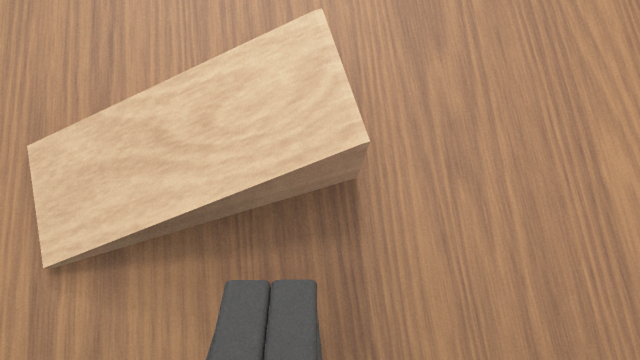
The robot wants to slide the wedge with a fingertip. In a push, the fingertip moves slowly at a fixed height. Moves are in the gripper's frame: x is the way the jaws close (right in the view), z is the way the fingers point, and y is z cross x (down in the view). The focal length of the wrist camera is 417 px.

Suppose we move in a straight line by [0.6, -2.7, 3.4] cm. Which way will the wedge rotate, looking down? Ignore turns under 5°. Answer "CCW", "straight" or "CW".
CCW
